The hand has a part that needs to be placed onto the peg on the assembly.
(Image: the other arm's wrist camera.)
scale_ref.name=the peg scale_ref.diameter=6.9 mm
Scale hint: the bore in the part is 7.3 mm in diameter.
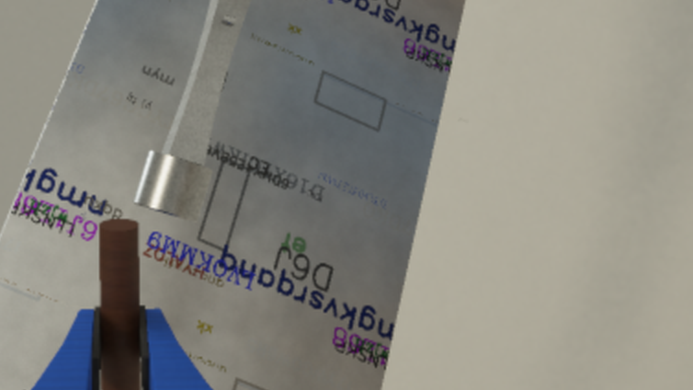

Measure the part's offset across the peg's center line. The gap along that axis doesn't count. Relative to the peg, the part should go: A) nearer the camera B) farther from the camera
B

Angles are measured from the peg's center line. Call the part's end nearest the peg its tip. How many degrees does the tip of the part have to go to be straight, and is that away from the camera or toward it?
17.1°, away from the camera

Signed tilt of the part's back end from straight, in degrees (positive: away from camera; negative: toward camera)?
+17.1°

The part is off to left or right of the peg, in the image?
Right

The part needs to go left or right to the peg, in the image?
Left

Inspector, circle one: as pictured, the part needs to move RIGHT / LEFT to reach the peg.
Left

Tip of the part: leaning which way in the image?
Left
